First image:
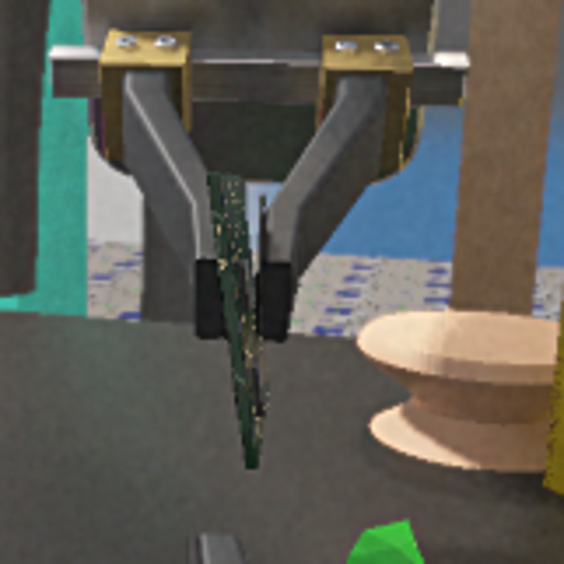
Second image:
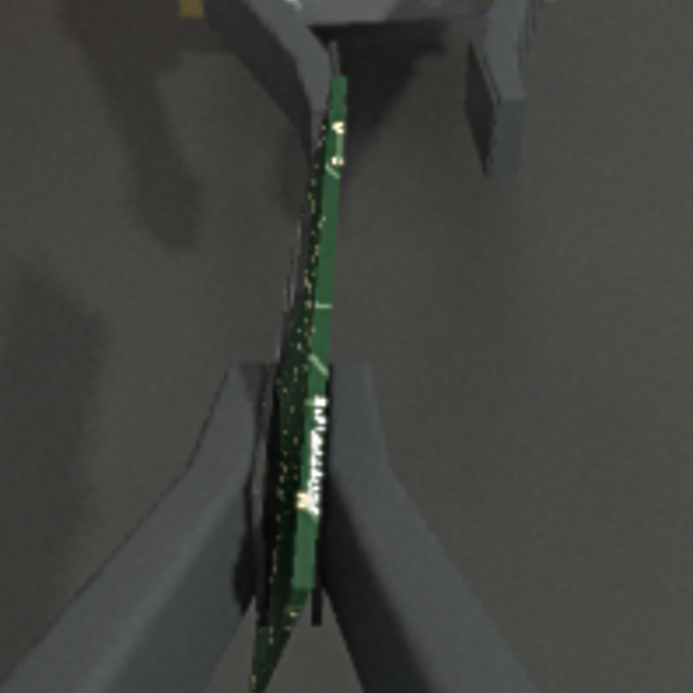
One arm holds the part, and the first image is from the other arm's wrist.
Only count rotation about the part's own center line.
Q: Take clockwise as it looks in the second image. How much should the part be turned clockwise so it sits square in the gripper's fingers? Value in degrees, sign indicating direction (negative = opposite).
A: -10

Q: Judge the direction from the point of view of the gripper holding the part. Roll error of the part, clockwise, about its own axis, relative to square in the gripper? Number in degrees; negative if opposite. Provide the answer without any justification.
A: 10

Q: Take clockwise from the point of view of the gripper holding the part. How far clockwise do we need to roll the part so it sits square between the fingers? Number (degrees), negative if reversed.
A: -10
